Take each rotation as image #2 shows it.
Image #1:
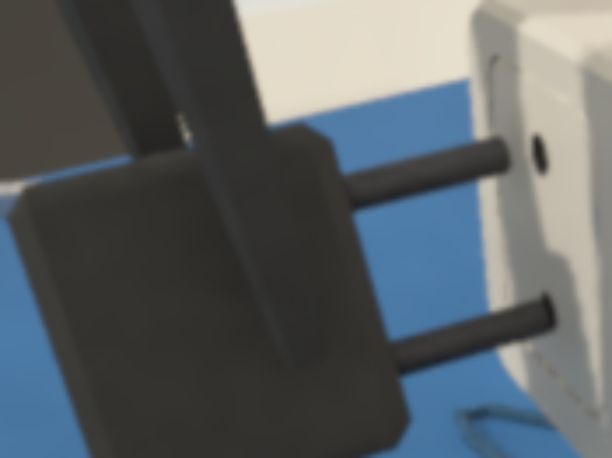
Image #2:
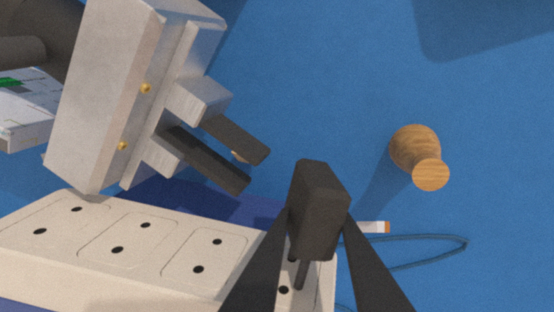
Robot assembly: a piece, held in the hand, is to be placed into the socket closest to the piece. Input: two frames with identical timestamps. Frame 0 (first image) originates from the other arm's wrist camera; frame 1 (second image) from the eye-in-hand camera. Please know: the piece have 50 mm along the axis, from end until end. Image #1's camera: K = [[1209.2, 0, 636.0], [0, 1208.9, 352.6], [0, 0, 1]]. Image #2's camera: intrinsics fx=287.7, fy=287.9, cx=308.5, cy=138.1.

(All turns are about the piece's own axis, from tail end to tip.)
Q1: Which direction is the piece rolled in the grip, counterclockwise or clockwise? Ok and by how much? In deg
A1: 13° counterclockwise

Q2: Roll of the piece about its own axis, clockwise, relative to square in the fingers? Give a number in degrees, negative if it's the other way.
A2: -13
